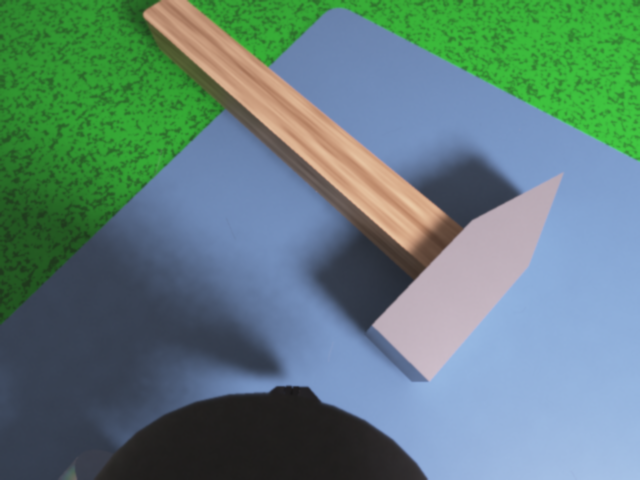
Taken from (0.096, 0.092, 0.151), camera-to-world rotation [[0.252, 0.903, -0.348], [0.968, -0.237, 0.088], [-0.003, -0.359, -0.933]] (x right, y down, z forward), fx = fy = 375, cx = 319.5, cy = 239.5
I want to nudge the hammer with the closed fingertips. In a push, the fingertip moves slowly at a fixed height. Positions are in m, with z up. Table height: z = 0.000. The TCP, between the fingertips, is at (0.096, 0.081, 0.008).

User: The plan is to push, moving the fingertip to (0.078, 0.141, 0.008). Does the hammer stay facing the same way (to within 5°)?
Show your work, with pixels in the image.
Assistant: The push goes from (292, 391) to (433, 299).
In the image, it goes mostly right.
The center of mass is at (437, 260). Projected to the push's height, it's at (434, 263).
The push's line passes below the center of mass.
Pushing right, below the center of mass, turns it counterclockwise.
Answer: No
